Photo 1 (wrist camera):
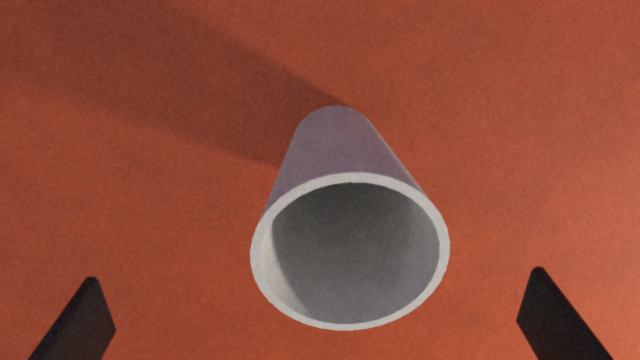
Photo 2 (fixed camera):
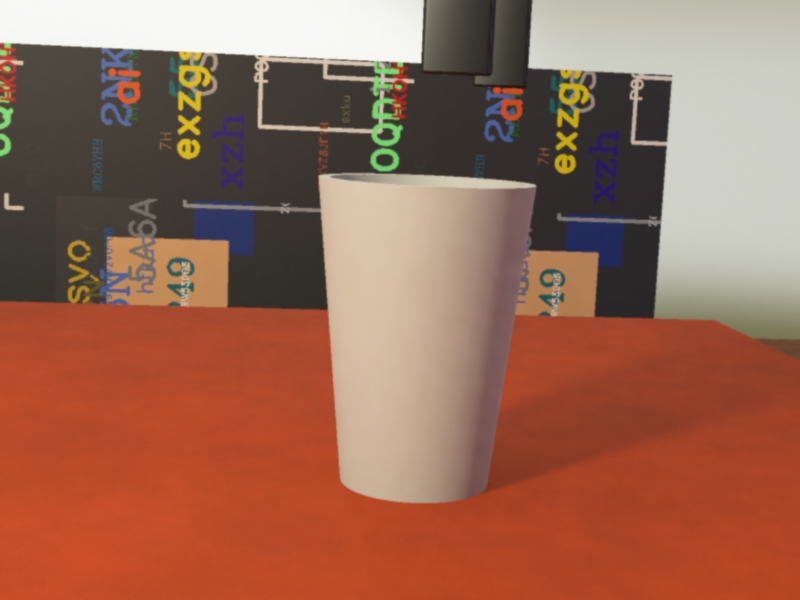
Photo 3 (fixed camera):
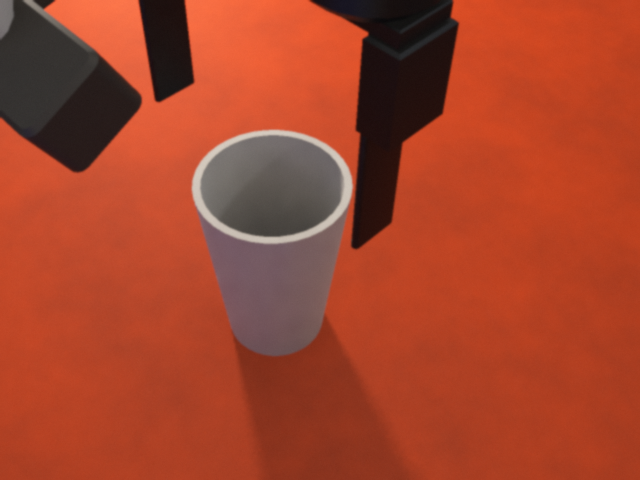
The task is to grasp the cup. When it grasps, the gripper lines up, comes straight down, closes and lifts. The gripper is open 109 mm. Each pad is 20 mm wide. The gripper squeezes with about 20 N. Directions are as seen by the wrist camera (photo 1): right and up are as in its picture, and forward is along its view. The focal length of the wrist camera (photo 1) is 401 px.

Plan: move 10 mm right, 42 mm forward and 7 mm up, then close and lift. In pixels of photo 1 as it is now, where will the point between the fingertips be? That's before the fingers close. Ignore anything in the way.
[345, 245]

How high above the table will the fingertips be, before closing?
92 mm

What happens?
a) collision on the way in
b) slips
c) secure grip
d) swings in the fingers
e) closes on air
c

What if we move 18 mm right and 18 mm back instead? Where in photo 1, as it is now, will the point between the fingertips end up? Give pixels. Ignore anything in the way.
[399, 323]

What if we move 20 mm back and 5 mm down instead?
[316, 351]

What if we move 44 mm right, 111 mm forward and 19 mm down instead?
[399, 273]

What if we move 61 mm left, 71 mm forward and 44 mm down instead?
[179, 351]

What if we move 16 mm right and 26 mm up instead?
[375, 201]
